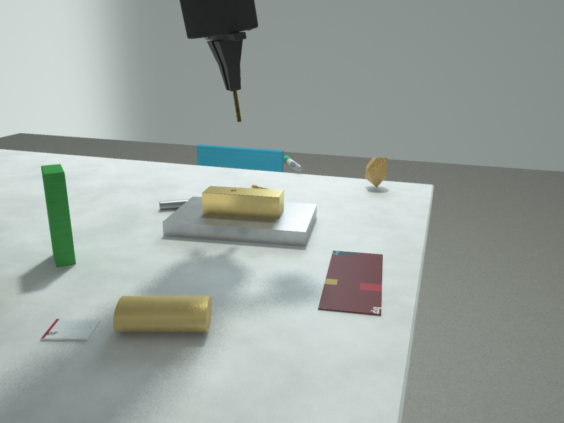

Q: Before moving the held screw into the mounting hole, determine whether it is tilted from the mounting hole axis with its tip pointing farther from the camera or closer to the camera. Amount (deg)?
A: Can't tell exactly from this view: somewhere between 9° closer and 21° farther. I'd look again from closer, or from another side.
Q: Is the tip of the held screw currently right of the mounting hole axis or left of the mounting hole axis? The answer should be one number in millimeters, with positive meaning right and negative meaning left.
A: +7.6
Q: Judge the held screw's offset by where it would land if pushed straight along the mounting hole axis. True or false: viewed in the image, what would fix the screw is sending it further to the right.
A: False
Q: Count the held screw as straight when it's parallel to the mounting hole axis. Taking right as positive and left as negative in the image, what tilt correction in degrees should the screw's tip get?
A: -8°
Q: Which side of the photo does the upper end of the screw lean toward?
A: The left.
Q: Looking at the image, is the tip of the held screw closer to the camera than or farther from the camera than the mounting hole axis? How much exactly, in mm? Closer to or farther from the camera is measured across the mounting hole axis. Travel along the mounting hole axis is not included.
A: Unclear from this view: probably between 9.0 mm closer and 7.0 mm farther. I'd look again from closer, or from another side.
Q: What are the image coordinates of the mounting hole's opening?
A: (233, 190)
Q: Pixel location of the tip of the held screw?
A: (239, 121)
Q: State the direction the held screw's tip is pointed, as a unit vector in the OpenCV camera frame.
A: [0.12, 0.92, 0.36]
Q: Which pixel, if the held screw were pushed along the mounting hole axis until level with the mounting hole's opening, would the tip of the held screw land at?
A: (240, 191)
